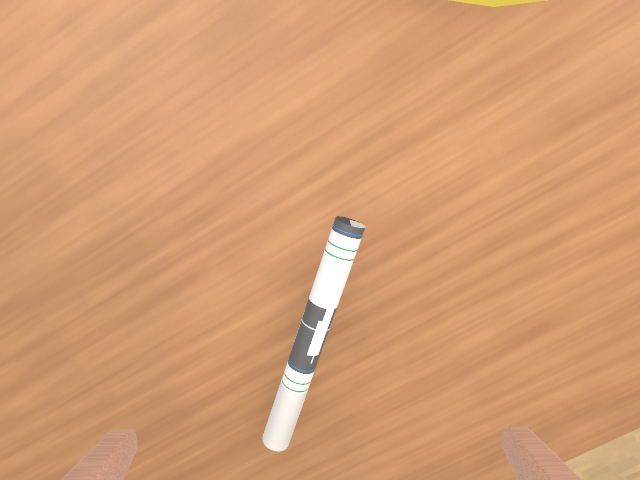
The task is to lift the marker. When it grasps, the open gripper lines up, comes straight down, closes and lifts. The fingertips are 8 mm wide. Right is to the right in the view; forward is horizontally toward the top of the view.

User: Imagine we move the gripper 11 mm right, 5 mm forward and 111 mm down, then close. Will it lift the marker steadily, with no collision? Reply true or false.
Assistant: false
